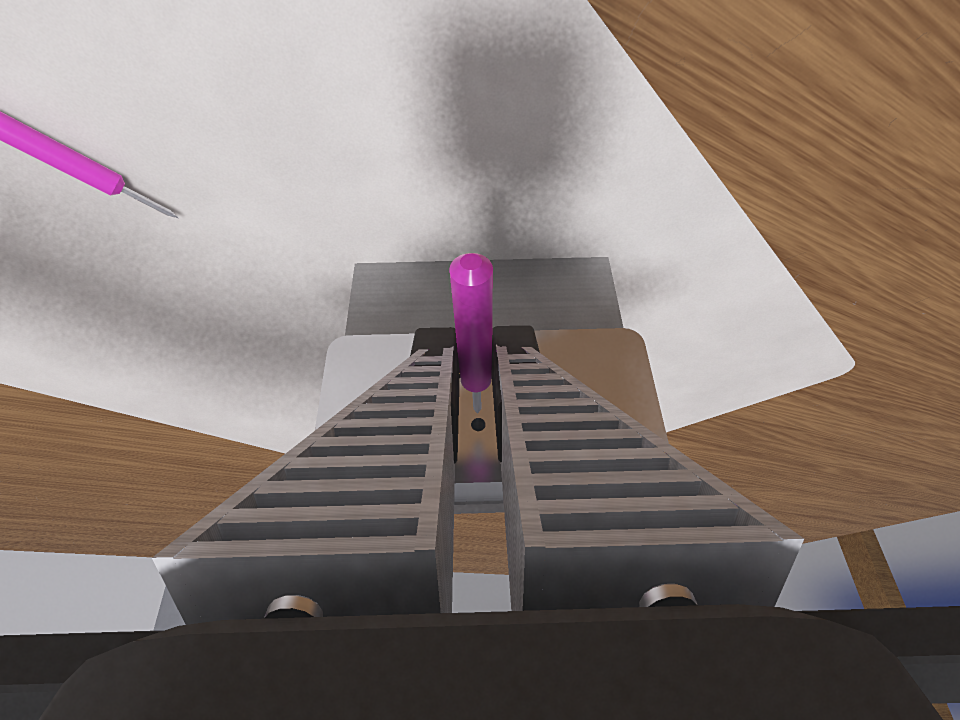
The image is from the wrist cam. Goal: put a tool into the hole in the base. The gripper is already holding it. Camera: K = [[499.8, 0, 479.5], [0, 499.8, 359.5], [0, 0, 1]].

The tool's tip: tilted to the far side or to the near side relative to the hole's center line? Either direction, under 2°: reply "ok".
ok
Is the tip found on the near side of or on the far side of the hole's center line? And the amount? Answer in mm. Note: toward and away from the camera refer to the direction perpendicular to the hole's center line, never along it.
near side, 1.0 mm
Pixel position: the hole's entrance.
[478, 424]
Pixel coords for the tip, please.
[477, 413]
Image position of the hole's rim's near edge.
[478, 431]
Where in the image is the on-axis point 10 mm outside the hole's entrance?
[477, 409]
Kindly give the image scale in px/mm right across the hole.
3.5
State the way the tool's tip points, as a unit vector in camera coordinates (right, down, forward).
[0.01, 0.52, 0.85]
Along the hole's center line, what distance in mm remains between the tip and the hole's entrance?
9.8 mm
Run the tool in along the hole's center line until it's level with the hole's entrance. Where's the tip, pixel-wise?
[478, 427]
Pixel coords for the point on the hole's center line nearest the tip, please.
[477, 409]
